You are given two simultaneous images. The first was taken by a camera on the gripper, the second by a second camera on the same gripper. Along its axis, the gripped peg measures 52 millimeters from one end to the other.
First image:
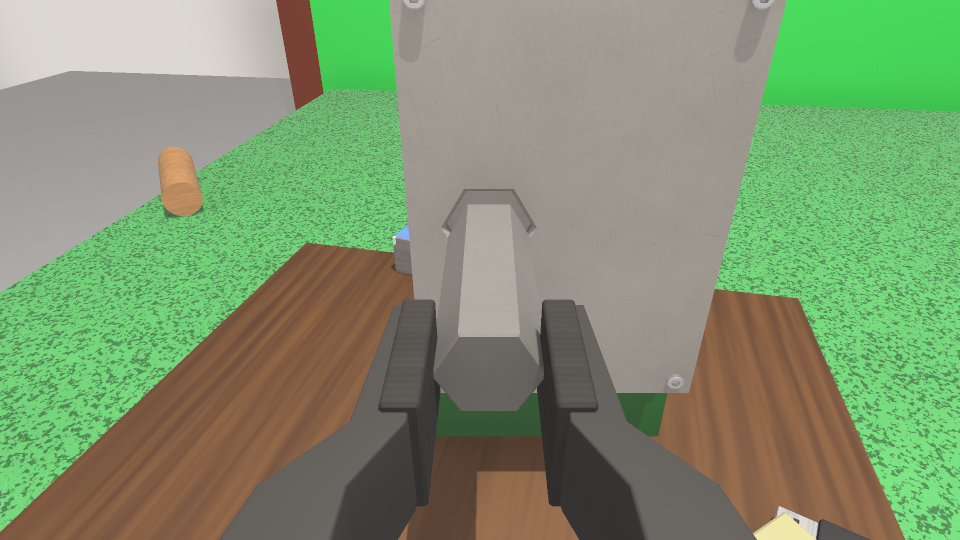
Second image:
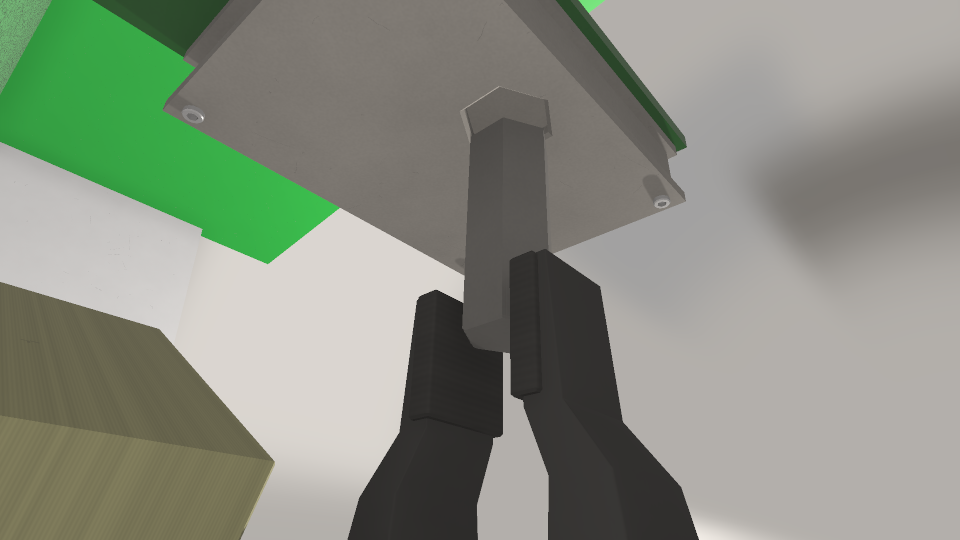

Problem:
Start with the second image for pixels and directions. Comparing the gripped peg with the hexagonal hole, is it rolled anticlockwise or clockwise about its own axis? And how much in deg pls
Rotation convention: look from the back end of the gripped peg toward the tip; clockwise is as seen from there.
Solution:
0°
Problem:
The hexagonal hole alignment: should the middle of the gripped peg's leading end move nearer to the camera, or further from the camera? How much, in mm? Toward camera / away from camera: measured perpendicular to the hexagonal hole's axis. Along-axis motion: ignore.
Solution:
0.8 mm nearer
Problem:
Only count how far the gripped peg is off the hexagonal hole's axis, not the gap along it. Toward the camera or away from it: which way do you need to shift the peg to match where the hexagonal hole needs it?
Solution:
Toward
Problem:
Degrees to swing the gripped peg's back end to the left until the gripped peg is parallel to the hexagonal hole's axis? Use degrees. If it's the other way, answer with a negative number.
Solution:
0
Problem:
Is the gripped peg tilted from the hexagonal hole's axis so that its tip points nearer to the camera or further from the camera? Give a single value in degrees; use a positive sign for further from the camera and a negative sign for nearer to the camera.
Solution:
0
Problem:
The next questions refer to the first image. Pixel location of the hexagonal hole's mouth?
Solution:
(488, 227)
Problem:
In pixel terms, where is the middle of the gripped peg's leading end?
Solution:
(488, 236)
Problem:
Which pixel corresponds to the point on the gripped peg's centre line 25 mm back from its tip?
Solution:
(488, 290)
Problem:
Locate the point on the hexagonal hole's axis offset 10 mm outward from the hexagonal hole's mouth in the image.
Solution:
(488, 246)
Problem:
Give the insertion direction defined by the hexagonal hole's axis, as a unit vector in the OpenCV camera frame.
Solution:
[0.00, -0.52, 0.86]
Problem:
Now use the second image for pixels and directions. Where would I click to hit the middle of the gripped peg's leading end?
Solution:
(509, 145)
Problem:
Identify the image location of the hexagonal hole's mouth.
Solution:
(507, 123)
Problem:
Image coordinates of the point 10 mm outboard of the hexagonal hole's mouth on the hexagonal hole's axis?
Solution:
(507, 153)
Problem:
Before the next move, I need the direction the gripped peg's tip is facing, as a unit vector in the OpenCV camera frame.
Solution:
[0.02, -0.87, 0.49]
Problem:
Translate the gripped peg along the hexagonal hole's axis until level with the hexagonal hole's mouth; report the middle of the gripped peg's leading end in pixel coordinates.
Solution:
(509, 126)
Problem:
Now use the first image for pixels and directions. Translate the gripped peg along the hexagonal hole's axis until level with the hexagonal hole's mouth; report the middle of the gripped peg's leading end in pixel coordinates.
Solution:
(488, 224)
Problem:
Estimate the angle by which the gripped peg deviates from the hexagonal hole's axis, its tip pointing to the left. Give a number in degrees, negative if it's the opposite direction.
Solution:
0
